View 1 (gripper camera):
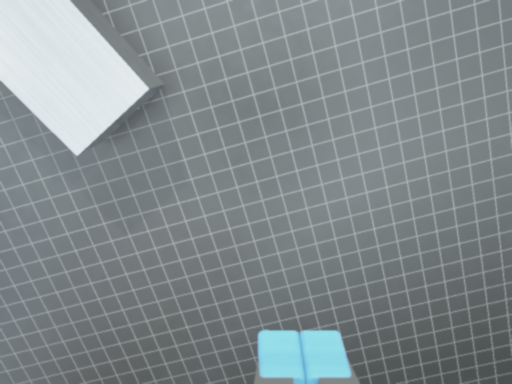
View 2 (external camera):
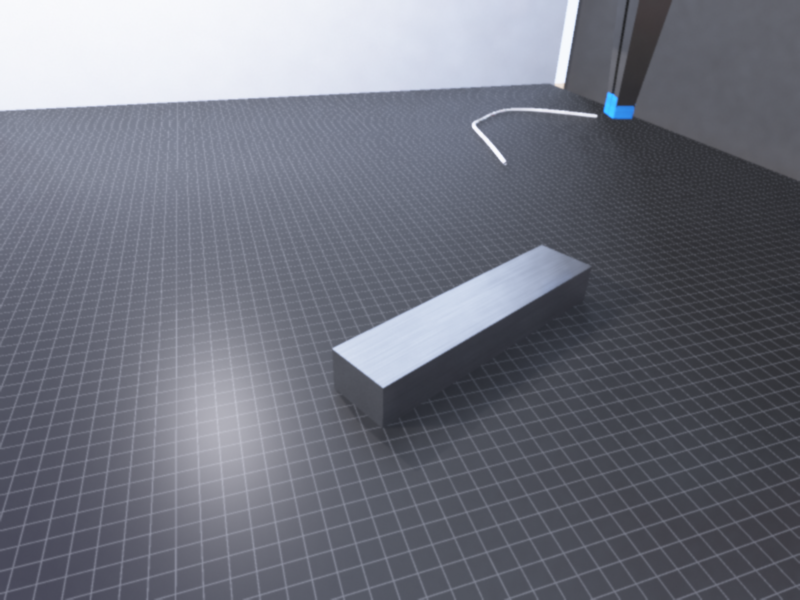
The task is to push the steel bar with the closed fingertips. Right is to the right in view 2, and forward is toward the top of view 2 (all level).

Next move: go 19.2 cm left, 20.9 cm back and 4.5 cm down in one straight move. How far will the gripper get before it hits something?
All the way
